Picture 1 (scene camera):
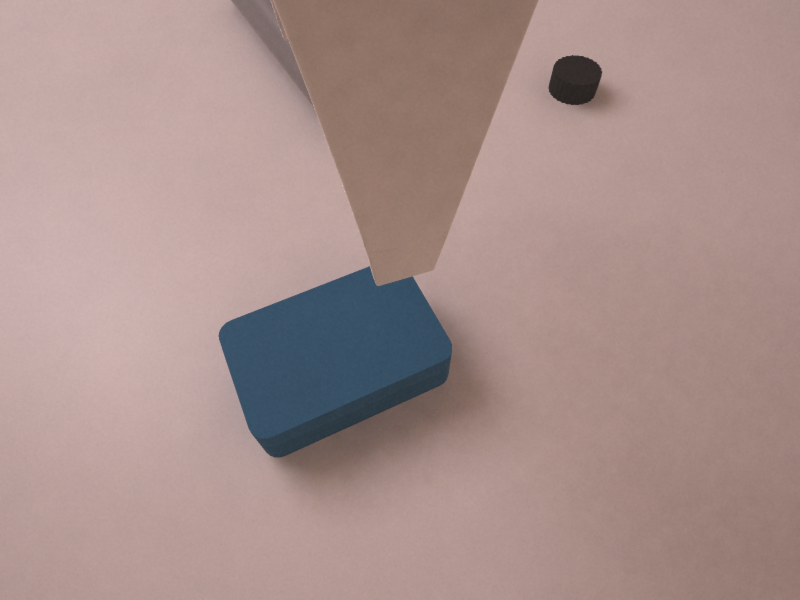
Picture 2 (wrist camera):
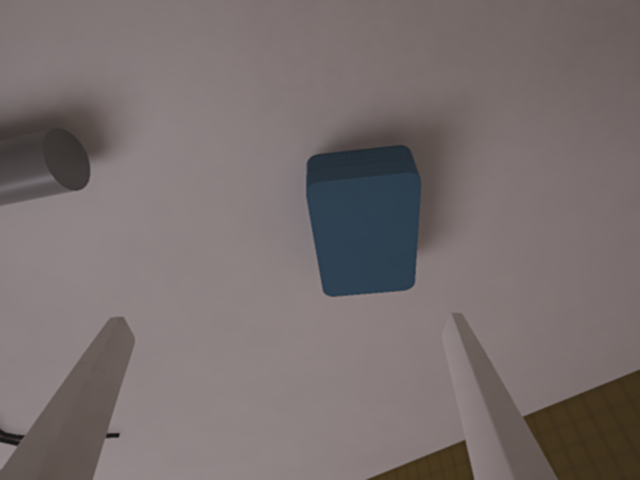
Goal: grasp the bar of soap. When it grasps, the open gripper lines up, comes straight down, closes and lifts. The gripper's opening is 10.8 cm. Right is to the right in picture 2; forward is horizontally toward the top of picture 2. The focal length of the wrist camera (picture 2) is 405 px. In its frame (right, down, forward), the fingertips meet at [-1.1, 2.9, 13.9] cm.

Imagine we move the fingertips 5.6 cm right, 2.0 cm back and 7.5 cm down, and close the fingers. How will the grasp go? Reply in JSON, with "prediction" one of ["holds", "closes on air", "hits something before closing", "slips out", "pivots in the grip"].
{"prediction": "holds"}

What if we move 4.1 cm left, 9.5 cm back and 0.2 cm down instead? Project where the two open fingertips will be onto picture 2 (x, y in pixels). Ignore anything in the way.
[110, 436] and [324, 433]

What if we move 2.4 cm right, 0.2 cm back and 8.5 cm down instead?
[235, 185] and [451, 183]
